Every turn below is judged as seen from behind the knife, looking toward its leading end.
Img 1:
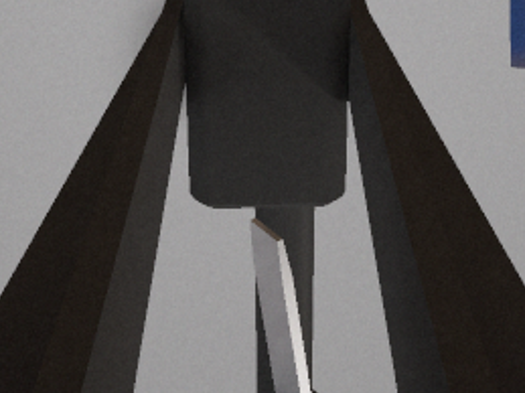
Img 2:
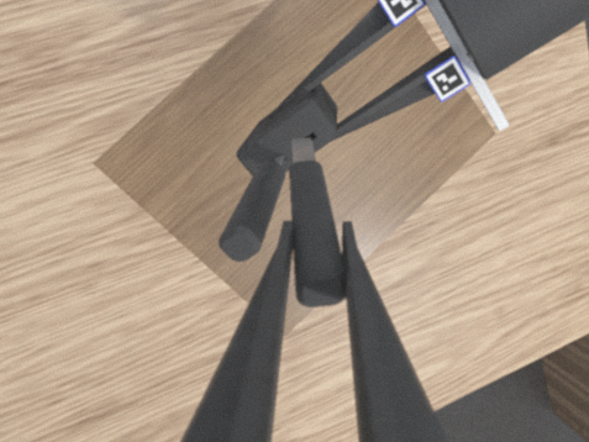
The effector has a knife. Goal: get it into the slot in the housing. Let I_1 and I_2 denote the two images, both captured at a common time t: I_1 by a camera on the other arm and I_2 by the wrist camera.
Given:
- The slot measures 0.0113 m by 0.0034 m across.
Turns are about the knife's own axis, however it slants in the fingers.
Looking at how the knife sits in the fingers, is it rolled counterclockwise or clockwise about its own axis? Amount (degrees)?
Counterclockwise, 3°
